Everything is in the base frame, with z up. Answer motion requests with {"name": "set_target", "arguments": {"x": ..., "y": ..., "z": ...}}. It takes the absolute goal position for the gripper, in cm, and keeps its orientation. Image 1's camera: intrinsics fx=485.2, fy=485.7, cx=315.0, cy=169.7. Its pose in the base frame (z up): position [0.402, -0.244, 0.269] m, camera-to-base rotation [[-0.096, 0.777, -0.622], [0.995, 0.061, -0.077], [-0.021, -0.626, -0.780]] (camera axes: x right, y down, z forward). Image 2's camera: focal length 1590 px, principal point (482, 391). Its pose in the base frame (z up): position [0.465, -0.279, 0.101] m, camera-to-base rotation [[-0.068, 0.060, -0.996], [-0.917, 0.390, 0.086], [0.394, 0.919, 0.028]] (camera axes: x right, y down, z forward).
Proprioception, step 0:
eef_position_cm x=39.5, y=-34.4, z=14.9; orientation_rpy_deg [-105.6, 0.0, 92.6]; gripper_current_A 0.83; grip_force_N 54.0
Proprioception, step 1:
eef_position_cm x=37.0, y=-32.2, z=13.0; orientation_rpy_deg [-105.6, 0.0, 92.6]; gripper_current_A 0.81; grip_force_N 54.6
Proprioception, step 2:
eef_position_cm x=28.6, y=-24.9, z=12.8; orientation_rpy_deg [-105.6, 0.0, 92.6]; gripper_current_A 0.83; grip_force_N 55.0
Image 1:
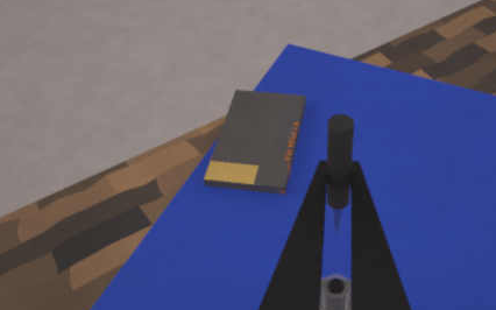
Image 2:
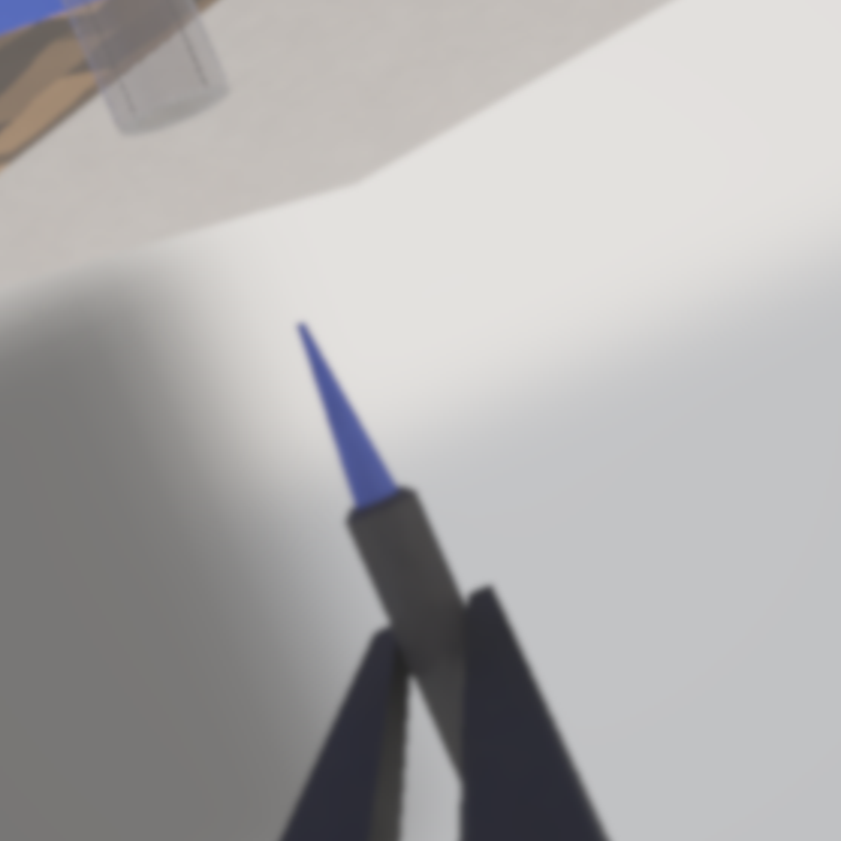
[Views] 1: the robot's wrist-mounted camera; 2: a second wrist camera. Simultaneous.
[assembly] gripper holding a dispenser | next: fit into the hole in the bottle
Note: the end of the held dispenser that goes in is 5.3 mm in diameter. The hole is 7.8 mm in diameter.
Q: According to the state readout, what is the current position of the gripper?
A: x=28.6, y=-24.9, z=12.8
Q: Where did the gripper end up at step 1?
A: x=37.0, y=-32.2, z=13.0
